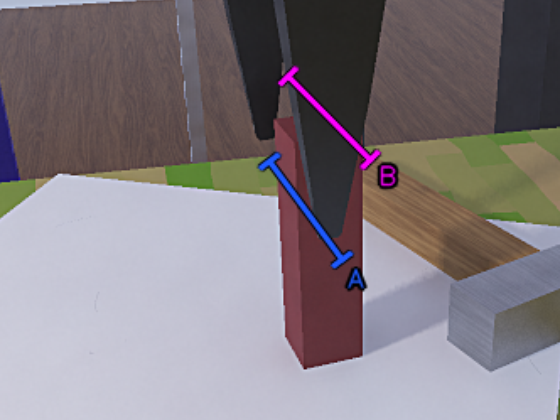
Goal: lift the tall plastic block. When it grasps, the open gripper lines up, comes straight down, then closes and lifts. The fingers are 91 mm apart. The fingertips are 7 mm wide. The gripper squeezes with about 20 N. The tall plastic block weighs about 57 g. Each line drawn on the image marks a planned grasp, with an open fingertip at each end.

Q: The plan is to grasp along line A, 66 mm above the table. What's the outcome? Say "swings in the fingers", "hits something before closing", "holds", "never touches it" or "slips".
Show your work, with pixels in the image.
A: Open fingertips: (269, 161) and (342, 259)
Way in: clear.
The fingers overlap it by 31 mm from their tips.
Width at the pads: 25 mm
Once gripped, the pads press on it head-on.
Weight: about 57 g
Center of mass: (320, 243), 7 mm horizontally from the middle of where it's gripped
The pads can hold that.
Answer: holds
